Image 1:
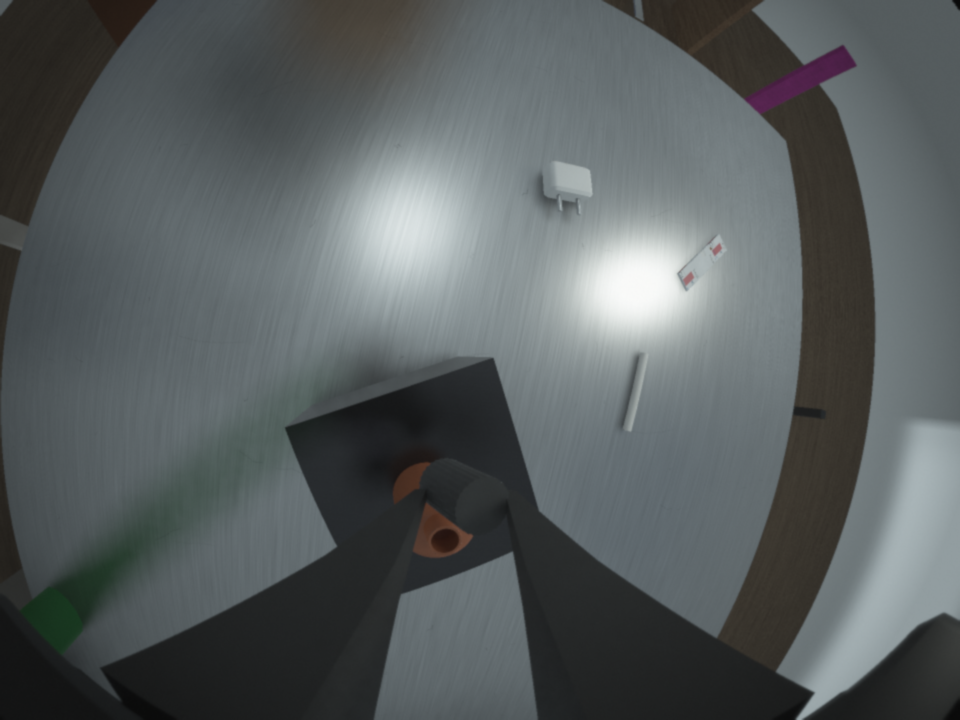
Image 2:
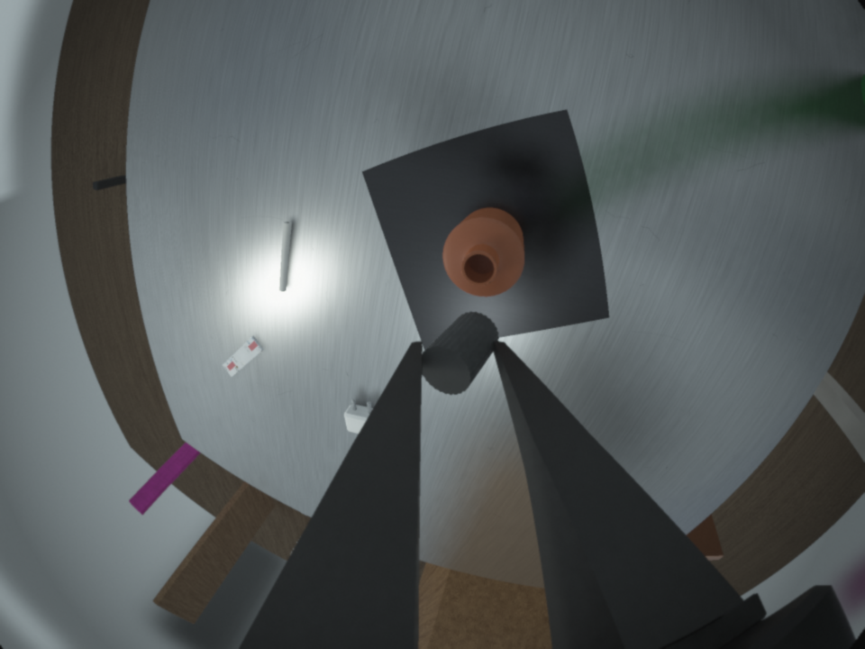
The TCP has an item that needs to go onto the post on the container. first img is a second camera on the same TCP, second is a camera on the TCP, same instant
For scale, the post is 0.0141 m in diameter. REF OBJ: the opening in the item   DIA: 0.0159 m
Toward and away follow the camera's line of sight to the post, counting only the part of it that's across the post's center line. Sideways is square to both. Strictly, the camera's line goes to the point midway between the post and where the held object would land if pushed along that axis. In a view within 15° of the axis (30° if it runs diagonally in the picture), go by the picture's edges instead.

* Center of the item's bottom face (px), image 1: (443, 483)
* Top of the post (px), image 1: (445, 541)
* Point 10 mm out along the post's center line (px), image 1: (450, 552)
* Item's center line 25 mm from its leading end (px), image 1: (477, 503)
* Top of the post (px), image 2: (479, 268)
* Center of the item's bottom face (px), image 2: (476, 333)
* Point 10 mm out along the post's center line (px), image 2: (475, 276)
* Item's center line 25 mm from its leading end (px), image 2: (449, 365)
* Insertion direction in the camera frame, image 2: [0.26, -0.42, 0.87]
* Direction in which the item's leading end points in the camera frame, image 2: [0.50, -0.42, 0.76]
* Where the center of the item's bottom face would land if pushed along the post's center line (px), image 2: (477, 330)
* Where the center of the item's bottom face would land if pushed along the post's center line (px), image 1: (442, 480)

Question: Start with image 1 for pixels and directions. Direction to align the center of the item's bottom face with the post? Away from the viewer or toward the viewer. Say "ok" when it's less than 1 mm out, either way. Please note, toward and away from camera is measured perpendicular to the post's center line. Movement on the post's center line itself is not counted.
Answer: Away

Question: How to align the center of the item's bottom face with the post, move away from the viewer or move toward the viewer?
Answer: Away

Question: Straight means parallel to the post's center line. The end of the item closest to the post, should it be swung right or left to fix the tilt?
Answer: It should be swung right.
